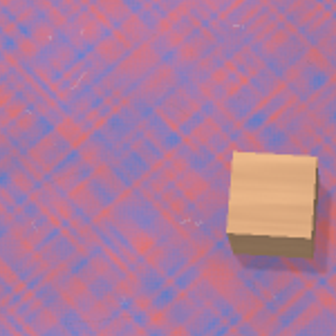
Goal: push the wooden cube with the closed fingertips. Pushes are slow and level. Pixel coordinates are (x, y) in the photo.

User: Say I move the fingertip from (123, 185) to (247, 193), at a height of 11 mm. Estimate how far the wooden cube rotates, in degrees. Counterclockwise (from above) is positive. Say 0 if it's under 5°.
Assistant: -21
